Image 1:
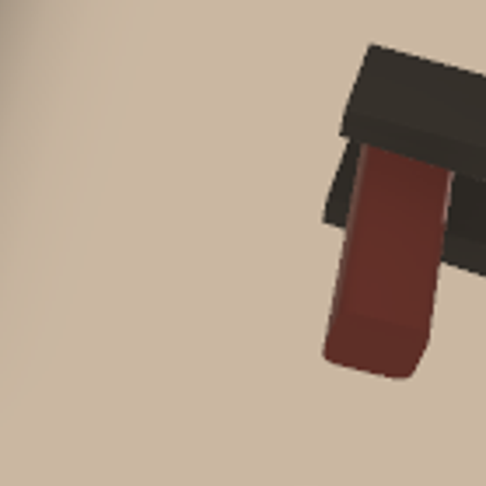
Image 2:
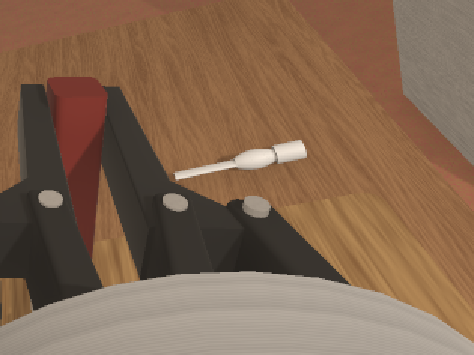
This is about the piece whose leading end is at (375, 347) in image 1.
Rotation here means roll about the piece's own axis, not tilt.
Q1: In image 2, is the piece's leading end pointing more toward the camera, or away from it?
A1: away
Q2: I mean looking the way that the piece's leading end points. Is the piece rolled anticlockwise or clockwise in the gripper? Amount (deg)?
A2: anticlockwise, 5°
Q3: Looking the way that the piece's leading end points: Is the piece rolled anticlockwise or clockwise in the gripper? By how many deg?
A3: anticlockwise, 5°
